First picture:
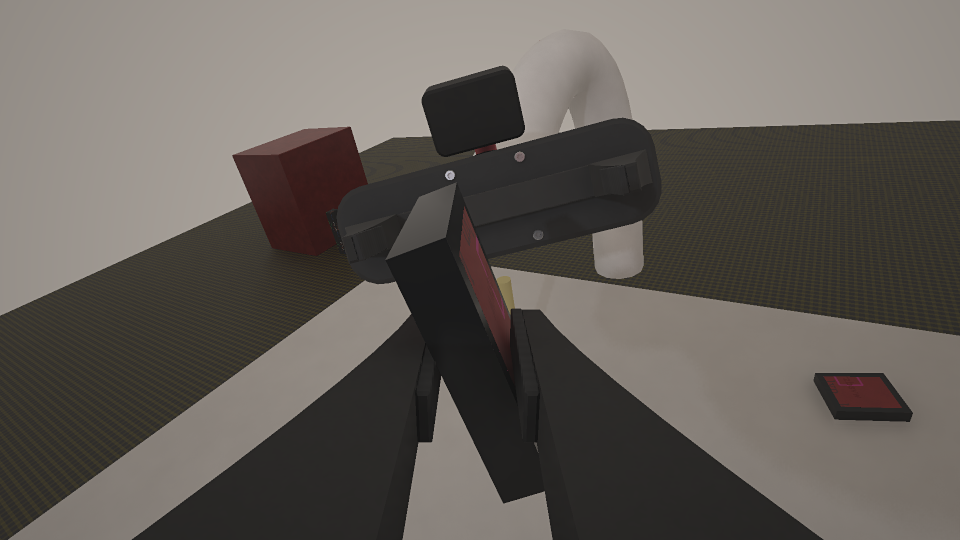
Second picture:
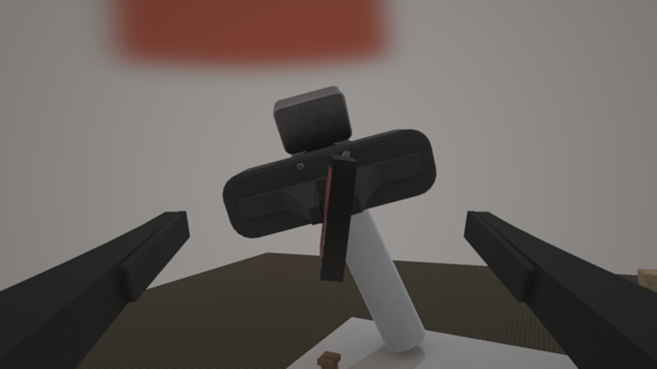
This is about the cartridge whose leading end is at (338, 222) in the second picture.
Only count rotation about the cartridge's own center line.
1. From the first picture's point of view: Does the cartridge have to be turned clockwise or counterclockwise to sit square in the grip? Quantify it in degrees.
21° clockwise
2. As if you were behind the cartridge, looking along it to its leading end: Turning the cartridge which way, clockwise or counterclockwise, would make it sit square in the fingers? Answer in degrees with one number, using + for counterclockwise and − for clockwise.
-21
